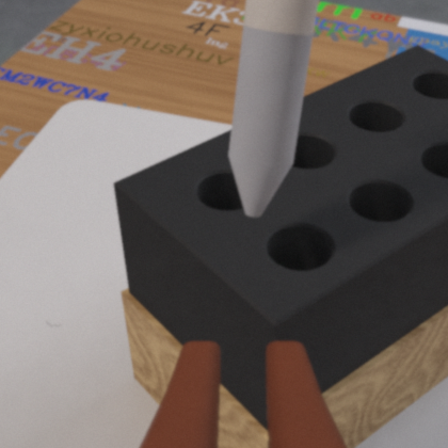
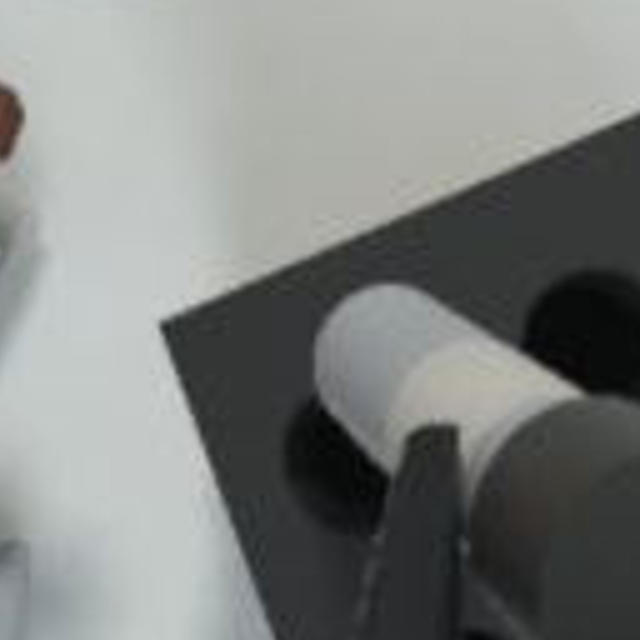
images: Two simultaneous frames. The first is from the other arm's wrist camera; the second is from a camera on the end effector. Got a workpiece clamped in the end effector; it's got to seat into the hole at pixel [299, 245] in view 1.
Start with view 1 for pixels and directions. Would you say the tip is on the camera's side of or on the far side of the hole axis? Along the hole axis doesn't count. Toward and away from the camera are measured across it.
Camera's side
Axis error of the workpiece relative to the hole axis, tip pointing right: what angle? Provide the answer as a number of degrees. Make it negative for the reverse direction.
-5
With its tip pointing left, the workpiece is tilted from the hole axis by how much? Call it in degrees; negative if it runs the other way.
+5
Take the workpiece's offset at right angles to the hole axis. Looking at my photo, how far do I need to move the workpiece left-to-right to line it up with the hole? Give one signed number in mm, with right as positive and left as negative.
+11.1 mm
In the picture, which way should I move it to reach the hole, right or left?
right
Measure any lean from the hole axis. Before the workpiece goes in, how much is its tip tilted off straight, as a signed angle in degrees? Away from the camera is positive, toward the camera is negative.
-21°
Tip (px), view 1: [253, 214]
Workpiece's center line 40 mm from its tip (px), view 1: [279, 22]
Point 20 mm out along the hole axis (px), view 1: [306, 177]
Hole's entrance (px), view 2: [359, 451]
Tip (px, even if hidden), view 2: [354, 333]
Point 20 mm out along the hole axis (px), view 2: [344, 460]
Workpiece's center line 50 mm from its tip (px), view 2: [514, 463]
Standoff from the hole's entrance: 12.2 mm
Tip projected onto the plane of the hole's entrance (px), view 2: [362, 335]
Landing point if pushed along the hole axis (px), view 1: [252, 254]
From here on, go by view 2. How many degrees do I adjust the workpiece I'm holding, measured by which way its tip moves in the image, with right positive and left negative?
18°
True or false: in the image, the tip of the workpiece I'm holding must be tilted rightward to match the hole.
True
